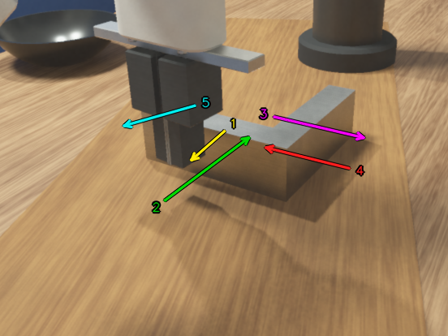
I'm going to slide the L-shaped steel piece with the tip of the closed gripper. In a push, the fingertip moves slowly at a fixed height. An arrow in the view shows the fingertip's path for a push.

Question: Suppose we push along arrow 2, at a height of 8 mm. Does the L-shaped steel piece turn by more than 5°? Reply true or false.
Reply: true
